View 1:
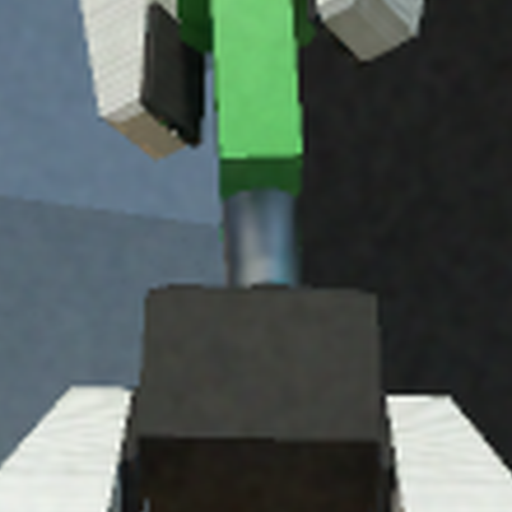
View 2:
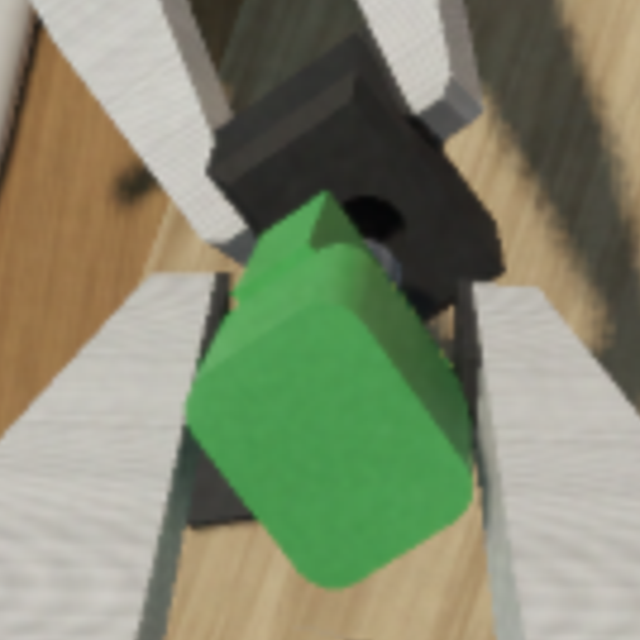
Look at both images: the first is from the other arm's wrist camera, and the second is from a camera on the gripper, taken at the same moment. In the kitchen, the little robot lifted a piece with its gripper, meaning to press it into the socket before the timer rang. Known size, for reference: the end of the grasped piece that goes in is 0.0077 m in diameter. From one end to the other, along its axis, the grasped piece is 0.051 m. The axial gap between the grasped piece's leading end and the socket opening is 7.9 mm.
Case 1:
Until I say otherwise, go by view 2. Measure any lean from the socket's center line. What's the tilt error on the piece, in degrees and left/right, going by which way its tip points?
3° right

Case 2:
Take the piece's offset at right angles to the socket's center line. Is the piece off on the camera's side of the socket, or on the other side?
the other side

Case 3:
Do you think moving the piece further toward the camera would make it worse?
No

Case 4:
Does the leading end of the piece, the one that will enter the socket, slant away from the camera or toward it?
away

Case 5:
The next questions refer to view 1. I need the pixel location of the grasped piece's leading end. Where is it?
(265, 297)

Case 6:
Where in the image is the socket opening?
(253, 361)

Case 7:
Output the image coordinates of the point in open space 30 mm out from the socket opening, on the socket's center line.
(260, 113)

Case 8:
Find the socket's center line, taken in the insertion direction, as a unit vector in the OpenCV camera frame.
[-0.03, 0.90, -0.44]

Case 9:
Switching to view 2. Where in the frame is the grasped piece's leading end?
(363, 276)

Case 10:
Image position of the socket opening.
(366, 233)

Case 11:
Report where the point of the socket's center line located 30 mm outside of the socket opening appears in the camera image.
(365, 367)

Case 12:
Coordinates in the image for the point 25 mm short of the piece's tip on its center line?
(349, 344)

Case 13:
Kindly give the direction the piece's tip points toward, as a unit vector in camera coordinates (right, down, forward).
[0.08, -0.26, 0.96]

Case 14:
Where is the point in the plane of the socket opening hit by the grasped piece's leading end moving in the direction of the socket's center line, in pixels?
(363, 245)

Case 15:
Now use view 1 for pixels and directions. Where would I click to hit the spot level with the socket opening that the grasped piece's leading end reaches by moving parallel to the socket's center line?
(264, 366)
